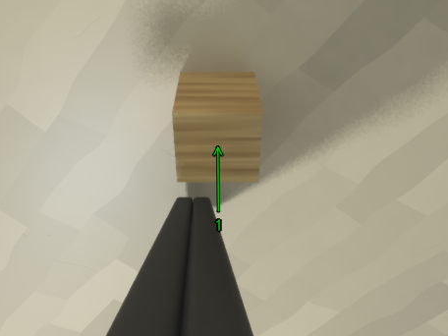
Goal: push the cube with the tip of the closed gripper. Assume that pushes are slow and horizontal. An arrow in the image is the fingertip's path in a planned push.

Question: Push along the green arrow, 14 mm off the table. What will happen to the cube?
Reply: It slides along with almost no turn.
